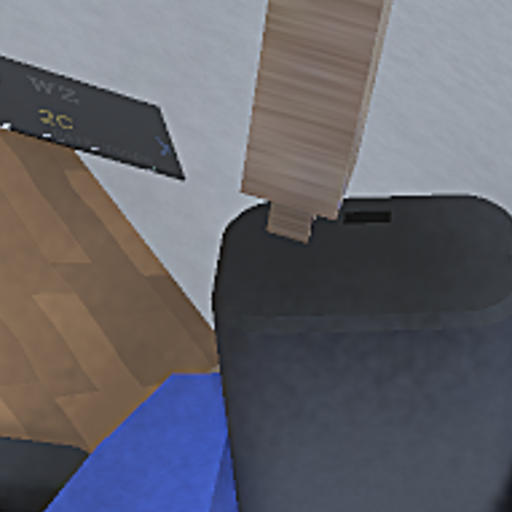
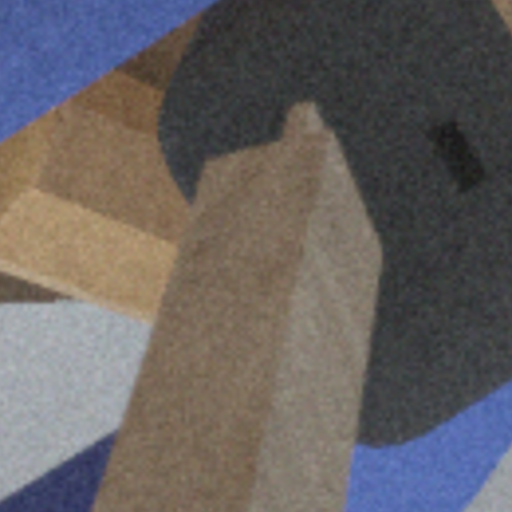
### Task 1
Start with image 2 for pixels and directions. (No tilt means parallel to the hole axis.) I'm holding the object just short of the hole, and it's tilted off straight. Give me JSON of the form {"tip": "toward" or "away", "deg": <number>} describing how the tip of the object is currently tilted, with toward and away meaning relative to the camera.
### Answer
{"tip": "toward", "deg": 18}

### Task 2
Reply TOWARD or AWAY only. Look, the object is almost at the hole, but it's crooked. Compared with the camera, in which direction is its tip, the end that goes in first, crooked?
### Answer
TOWARD

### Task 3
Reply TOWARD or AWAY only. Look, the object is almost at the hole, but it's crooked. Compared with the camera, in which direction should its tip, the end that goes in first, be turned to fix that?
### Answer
AWAY

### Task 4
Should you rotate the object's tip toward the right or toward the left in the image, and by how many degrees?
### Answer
Toward the left, 5°

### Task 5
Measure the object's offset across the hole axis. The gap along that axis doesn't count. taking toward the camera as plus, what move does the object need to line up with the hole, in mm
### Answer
-3 mm

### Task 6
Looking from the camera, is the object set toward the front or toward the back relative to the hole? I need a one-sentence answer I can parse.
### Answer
It is set toward the front.

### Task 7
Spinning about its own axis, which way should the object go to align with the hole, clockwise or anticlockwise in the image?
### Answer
It should go anticlockwise.

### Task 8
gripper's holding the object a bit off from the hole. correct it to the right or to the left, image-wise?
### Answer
to the right

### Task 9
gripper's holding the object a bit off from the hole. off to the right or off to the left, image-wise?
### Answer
to the left

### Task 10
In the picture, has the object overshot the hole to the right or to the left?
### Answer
It has overshot to the left.
